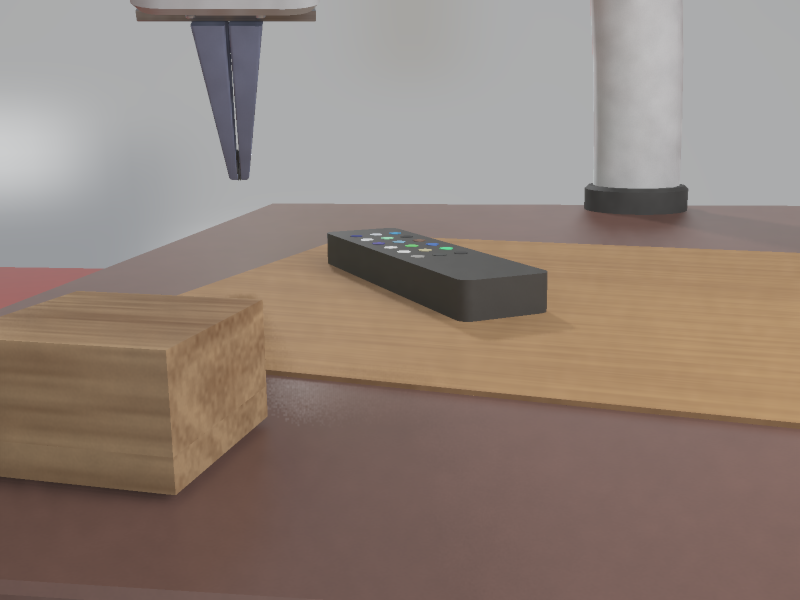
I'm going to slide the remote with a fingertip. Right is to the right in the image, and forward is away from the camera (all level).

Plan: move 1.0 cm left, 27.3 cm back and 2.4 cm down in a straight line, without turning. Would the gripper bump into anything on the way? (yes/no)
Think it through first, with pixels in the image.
Path of the gripper's tip: (239, 177) to (25, 345)
Height above the table: 5.1 cm to 2.6 cm
After 23.7 cm, a finger hits the stepped wooden block at (77, 291).
Answer: yes
